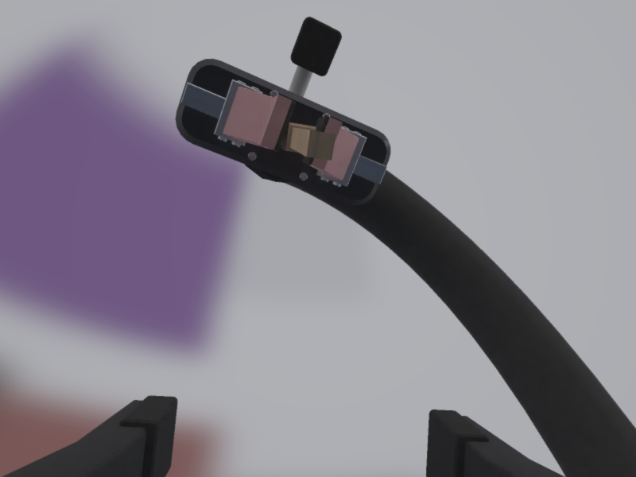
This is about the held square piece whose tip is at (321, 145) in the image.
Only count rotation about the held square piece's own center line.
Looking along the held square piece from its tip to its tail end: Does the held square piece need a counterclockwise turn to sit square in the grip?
No
